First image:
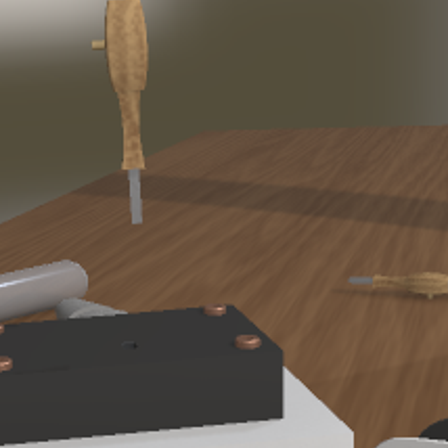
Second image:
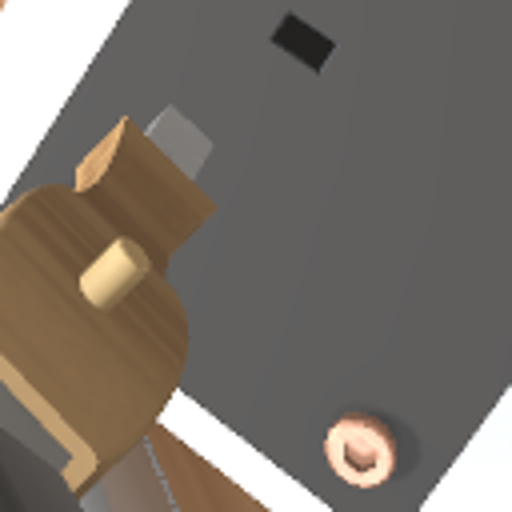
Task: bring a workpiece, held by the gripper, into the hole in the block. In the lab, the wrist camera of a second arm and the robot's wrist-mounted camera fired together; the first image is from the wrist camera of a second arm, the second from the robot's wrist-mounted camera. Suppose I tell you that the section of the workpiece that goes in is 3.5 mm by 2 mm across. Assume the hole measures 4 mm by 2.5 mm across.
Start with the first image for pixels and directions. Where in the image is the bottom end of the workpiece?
(137, 222)

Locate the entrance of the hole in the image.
(129, 345)

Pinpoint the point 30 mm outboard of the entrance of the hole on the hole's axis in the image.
(122, 201)

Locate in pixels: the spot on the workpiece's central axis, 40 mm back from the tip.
(124, 13)

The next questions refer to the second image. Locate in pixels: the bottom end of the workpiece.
(182, 134)

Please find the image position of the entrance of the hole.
(304, 42)

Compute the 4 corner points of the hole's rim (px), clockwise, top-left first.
(289, 13), (336, 45), (318, 71), (272, 39)

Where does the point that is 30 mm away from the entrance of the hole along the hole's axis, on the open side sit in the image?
(225, 151)

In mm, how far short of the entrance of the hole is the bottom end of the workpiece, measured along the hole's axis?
26 mm

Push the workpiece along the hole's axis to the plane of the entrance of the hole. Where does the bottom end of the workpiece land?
(257, 44)

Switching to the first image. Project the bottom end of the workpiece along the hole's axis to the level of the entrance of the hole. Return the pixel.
(142, 348)

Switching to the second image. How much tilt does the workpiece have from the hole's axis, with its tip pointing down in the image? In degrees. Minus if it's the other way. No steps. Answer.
0

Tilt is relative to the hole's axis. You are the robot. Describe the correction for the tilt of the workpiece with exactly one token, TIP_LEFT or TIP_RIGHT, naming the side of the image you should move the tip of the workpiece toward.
TIP_RIGHT

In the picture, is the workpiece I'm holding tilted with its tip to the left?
Yes

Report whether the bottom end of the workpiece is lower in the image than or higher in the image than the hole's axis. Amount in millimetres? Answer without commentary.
0 mm

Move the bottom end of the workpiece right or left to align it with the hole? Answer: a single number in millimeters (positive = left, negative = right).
-3

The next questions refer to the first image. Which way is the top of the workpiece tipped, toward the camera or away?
away
